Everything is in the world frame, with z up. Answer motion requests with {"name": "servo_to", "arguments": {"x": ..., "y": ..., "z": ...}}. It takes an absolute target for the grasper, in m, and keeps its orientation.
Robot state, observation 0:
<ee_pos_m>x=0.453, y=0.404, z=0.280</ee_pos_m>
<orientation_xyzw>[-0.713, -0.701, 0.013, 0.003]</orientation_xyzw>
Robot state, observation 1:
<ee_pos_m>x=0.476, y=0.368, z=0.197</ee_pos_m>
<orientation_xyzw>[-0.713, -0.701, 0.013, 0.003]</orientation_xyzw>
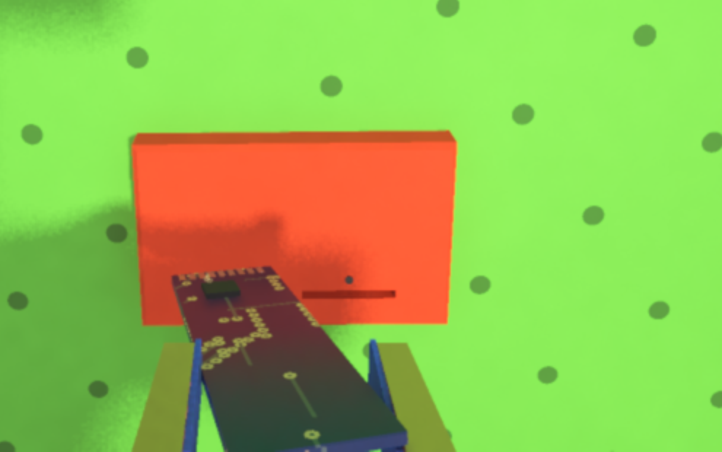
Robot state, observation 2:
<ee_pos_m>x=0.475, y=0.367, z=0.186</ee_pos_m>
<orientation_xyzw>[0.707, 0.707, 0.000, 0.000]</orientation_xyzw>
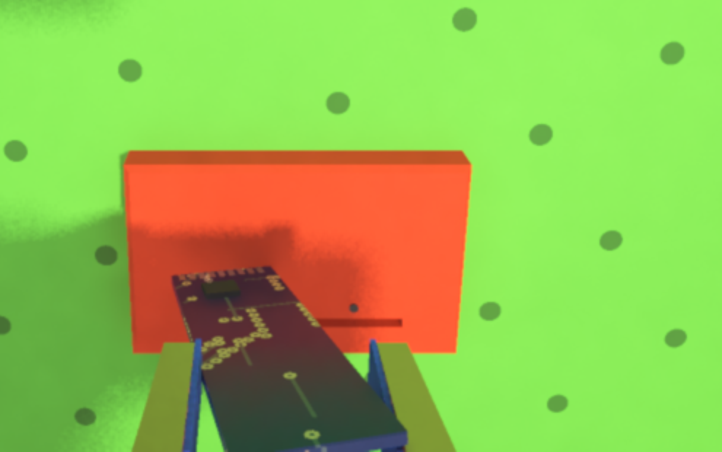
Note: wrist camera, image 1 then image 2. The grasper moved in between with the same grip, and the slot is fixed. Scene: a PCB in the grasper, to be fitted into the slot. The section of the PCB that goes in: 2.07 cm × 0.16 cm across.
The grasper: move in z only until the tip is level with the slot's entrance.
{"name": "servo_to", "arguments": {"x": 0.475, "y": 0.367, "z": 0.184}}
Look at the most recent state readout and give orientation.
[0.707, 0.707, 0.000, 0.000]
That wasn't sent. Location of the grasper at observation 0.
x=0.453, y=0.404, z=0.280
